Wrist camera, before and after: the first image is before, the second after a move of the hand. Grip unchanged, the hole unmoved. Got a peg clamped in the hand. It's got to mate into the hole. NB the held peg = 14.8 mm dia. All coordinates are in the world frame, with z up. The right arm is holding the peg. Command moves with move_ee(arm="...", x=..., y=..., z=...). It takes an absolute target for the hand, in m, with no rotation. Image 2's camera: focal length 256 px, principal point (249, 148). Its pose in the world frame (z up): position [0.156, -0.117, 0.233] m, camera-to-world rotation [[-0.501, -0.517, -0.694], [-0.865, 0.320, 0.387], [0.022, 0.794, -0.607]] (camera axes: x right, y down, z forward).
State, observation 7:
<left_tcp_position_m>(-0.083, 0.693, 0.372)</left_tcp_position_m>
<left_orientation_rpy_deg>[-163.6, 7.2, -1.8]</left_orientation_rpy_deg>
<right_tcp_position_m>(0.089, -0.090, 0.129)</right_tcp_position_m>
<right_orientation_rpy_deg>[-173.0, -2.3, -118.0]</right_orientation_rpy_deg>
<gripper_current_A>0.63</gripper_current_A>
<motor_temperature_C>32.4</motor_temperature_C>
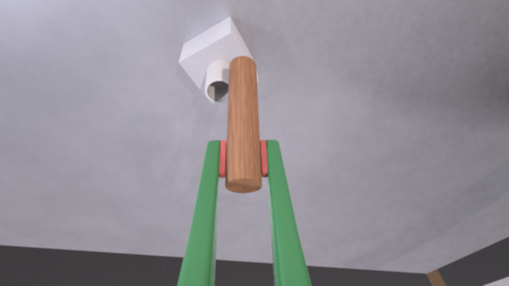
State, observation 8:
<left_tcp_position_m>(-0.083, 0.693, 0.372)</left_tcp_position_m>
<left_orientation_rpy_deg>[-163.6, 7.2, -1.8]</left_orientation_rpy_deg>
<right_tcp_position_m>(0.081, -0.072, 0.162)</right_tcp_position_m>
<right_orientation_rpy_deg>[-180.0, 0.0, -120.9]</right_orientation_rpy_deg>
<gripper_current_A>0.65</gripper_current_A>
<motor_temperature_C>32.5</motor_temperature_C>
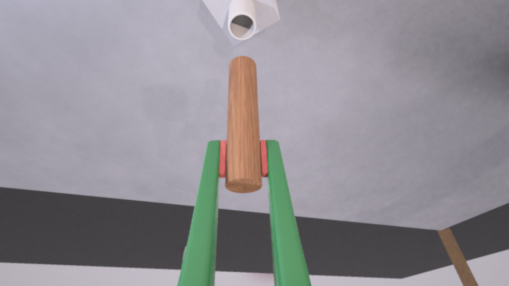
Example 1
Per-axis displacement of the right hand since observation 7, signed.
(-0.008, 0.018, 0.033)

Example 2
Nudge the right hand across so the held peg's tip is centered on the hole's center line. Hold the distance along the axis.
move_ee(arm="right", x=0.083, y=-0.073, z=0.162)

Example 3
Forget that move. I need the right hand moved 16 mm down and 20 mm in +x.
move_ee(arm="right", x=0.101, y=-0.072, z=0.146)
